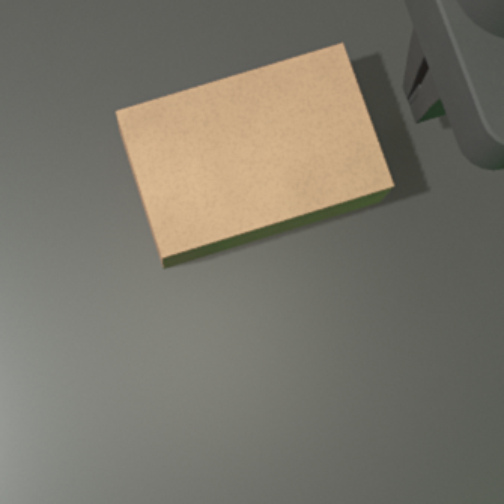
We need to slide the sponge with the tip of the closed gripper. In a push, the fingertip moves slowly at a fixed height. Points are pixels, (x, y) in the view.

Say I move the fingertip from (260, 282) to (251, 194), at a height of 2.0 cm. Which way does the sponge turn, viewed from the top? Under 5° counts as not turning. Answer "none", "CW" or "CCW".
none
